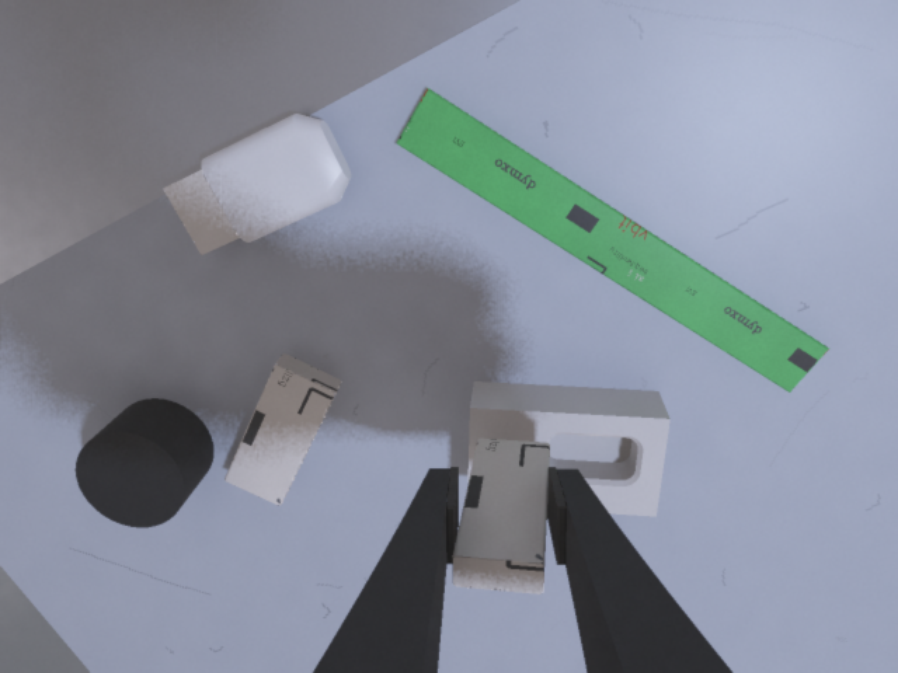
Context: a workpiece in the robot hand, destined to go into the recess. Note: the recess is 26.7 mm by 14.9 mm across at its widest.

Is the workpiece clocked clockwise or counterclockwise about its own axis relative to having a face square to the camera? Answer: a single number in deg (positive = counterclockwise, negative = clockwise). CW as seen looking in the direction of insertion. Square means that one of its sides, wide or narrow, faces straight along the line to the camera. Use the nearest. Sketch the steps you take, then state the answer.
Across its tip, its midline runs from (477, 451) to (549, 455)
Square to the camera, that would run from (477, 448) to (549, 458)
So it's rolled about 5° counterclockwise
=> 5
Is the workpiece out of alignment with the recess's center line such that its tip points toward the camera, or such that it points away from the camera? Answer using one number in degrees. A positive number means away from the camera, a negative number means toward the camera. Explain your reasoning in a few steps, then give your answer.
Tip at (513, 453)
30 mm back along its center line: (504, 521)
If it were straight, that would be at (511, 515)
The difference has a component of 5.3 px away from the camera
At about 3.36 px/mm, that's 5.3 / 3.36 = 1.6 mm
Its rear end leans asin(1.6 / 30) = 3° that way, so its tip points toward the camera
=> -3
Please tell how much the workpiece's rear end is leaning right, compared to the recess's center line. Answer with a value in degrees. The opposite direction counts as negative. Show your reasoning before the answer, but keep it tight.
Tip at (513, 453)
30 mm back along its center line: (504, 521)
If it were straight, that would be at (511, 515)
The difference has a component of 7.8 px left
At about 3.98 px/mm, that's 7.8 / 3.98 = 2.0 mm
Its rear end leans asin(2.0 / 30) = 4° that way, so its tip points right
=> -4
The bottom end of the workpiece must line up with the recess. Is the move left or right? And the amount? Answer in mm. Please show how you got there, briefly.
Tip at (513, 453), recess at (592, 459)
Gap along the axis ≈ 9.1 mm
Pushed straight in, it lands at (513, 437)
Its miss has a component of 77.0 px left
Scale that way ≈ 3.33 px/mm
Offset = 77.0 / 3.33 = 23.1 mm
=> right, 23.1 mm
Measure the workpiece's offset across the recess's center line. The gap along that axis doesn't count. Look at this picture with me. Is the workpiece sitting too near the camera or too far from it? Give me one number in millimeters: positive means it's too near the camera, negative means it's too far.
+9.2 mm
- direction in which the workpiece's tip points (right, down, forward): [0.13, -0.41, 0.90]
